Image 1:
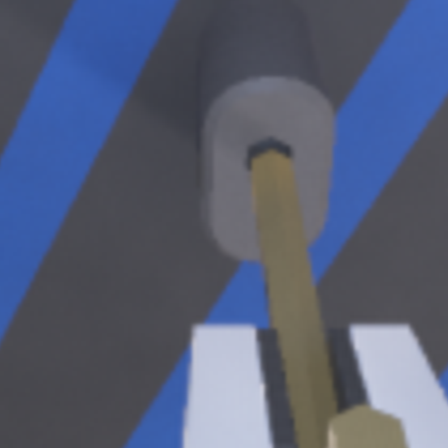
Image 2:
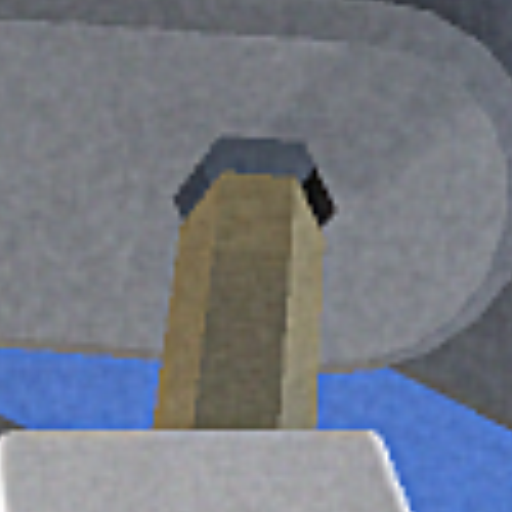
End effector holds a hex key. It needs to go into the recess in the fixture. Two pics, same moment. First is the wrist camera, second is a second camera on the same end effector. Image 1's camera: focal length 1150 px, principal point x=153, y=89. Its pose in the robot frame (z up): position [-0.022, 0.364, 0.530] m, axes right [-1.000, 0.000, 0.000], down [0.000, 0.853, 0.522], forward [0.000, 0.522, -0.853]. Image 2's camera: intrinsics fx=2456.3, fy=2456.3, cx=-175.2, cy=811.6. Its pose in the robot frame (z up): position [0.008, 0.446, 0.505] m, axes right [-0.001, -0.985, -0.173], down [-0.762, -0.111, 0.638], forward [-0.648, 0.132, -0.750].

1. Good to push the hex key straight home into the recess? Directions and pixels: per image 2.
Yes. It's lined up and straight, so guide it straight in.
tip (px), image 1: x=270, y=167
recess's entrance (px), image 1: x=269, y=158
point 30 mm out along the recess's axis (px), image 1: x=294, y=328
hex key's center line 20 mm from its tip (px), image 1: x=287, y=276
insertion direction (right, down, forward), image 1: [0.00, -0.52, 0.85]
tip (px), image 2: x=252, y=228
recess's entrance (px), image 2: x=253, y=204
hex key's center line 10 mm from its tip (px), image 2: x=240, y=357
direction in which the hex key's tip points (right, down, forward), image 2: [0.17, -0.64, 0.75]
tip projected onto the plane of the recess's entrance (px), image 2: x=254, y=204
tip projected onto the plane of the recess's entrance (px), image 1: x=269, y=158
